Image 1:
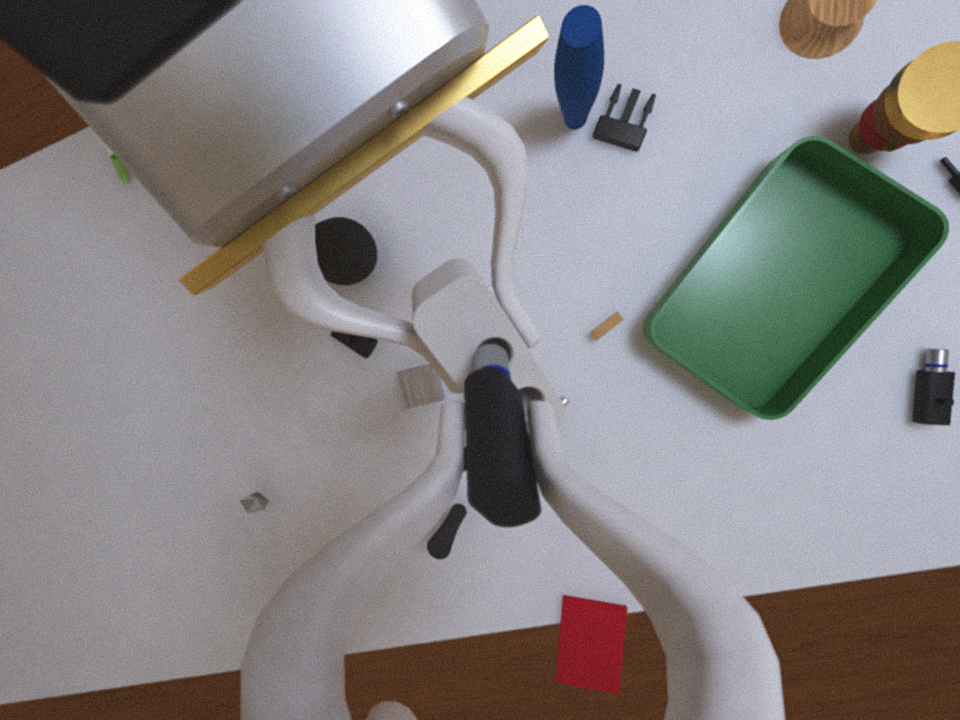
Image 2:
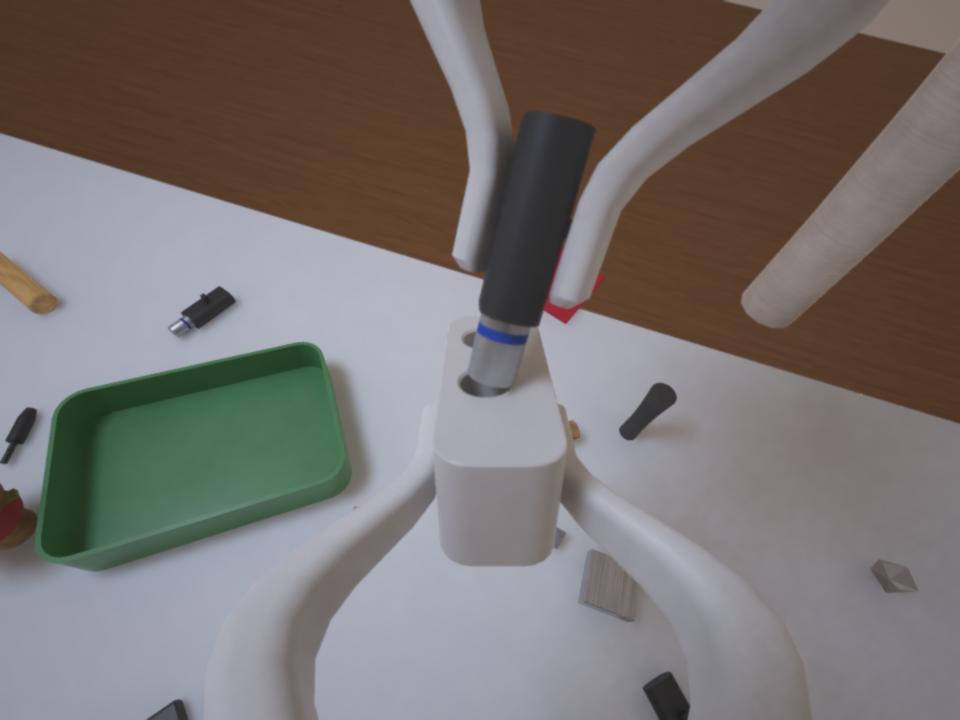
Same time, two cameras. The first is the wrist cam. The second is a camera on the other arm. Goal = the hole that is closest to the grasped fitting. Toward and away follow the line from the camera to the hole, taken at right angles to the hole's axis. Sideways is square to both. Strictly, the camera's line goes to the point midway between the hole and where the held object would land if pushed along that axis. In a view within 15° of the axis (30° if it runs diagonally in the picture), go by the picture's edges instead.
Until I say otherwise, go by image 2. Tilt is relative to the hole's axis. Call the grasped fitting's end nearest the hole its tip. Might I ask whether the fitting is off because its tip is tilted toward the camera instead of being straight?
Yes
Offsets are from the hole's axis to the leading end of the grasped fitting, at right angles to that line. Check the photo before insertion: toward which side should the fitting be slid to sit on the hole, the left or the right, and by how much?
The left, 1.2 mm
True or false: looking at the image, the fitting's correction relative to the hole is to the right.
False
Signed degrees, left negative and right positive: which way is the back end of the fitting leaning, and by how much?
+13°
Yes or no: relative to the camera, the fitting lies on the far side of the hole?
No
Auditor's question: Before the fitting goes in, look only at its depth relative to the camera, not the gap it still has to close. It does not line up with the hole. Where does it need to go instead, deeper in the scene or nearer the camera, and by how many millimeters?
Deeper in the scene, 1.1 mm
